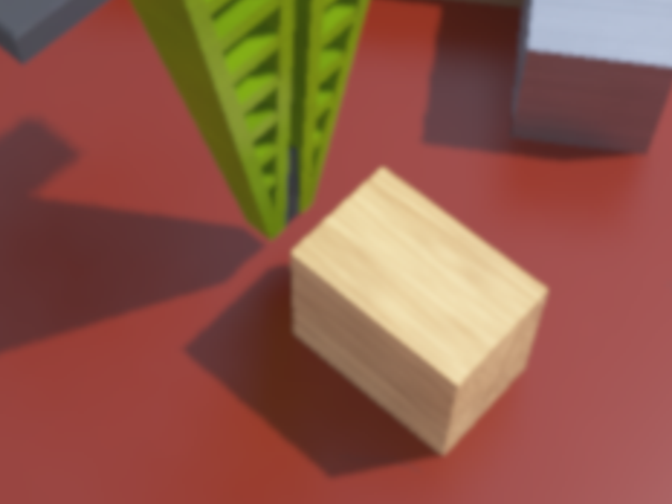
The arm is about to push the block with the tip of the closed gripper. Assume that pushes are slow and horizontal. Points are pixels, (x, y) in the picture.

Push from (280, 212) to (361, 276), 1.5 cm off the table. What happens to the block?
It slides along with almost no turn.
